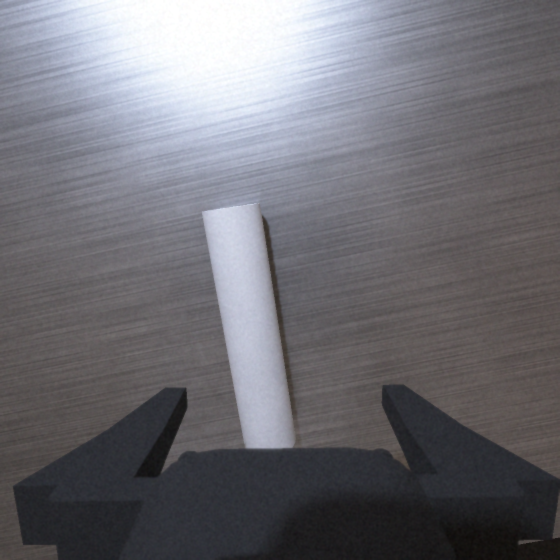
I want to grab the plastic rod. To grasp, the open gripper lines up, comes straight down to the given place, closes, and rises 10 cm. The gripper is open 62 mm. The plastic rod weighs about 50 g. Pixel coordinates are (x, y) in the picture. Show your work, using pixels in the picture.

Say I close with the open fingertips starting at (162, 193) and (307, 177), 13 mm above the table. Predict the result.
Way in: clear.
Between the pads: nothing. They close 5 mm to the side of it.
Answer: The fingers miss it, and close on air.
